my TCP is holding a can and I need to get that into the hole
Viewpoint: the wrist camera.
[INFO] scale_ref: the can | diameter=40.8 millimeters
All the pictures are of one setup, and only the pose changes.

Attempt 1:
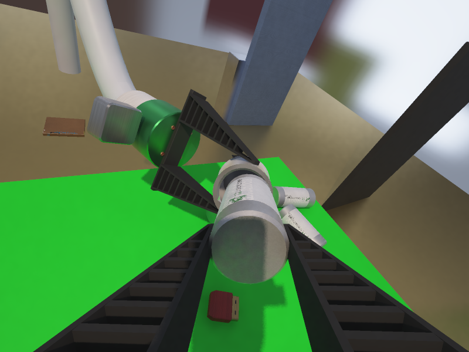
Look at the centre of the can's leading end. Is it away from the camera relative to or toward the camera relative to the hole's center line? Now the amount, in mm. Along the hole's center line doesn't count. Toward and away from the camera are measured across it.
0.5 mm toward
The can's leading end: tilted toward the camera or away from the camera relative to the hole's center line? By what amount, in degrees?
0.0°
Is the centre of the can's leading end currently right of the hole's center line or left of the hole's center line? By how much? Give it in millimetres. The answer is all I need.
5.0 mm right
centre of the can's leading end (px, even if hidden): (248, 196)
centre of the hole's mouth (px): (242, 193)
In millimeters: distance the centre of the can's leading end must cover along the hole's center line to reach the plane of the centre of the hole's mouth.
Unclear from this far: probably 0 to 21 mm. A closer look would settle it.

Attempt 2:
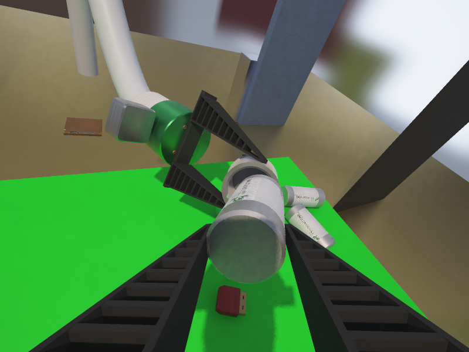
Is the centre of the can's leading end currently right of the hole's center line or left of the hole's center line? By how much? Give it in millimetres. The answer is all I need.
8.5 mm right
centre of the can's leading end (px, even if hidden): (259, 196)
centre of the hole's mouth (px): (250, 190)
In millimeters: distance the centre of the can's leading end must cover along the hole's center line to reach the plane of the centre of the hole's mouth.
Unclear from this far: probably 7 to 29 mm. A closer look would settle it.

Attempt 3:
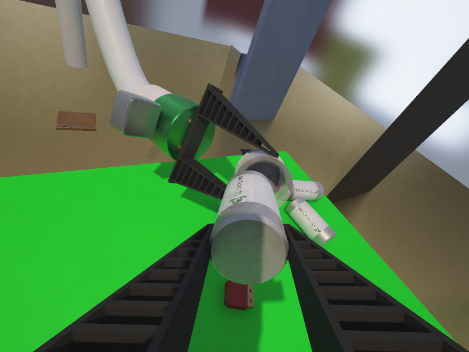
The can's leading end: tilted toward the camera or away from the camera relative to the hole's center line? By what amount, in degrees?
1.8° toward
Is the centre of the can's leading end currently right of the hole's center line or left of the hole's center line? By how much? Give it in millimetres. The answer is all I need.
13.2 mm left
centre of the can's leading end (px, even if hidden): (249, 192)
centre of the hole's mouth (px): (263, 185)
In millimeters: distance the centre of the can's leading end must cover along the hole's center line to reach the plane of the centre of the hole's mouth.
Unclear from this far: probably 8 to 31 mm. A closer look would settle it.

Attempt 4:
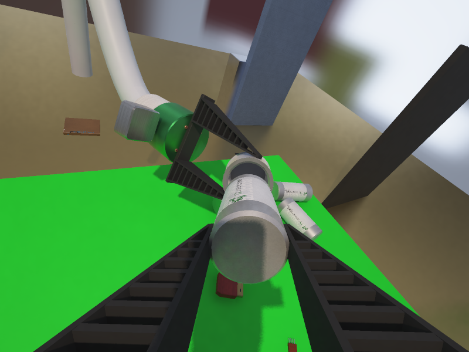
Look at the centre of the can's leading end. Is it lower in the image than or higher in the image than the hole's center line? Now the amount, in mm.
0.0 mm
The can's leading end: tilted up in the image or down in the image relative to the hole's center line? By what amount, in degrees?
0.0°
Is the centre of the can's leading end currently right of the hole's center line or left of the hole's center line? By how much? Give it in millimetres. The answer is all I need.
0.0 mm
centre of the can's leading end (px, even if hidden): (248, 196)
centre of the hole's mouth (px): (247, 183)
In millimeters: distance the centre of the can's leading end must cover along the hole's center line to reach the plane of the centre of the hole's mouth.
Unclear when looking along the axis: probably 36 to 61 mm. A look from the side would help.

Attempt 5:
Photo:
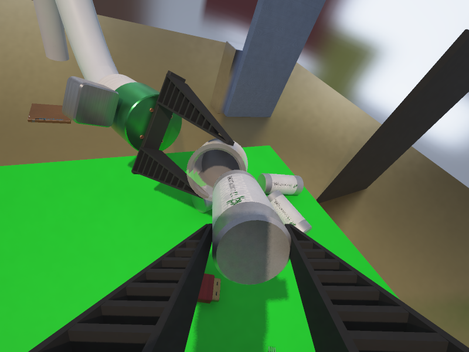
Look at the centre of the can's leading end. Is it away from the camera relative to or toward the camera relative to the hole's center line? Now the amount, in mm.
6.0 mm away
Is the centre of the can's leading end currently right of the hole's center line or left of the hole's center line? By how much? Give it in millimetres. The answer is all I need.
21.9 mm right
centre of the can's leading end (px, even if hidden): (236, 191)
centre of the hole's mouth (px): (216, 173)
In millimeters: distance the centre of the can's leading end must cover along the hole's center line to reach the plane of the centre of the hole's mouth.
Unclear from this far: probably 4 to 26 mm. A closer look would settle it.
